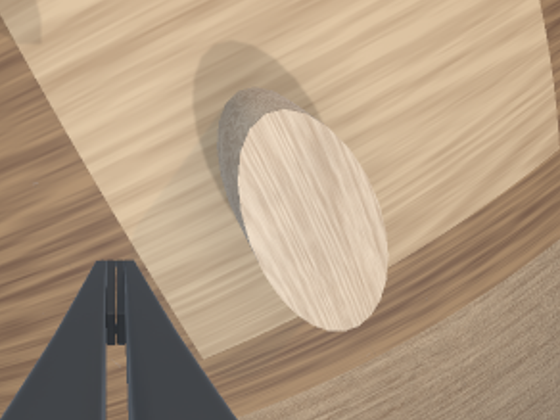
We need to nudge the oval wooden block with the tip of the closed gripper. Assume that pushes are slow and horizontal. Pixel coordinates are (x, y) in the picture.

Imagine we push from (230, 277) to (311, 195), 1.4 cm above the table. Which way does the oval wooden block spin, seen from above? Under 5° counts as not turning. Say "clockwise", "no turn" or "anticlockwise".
no turn
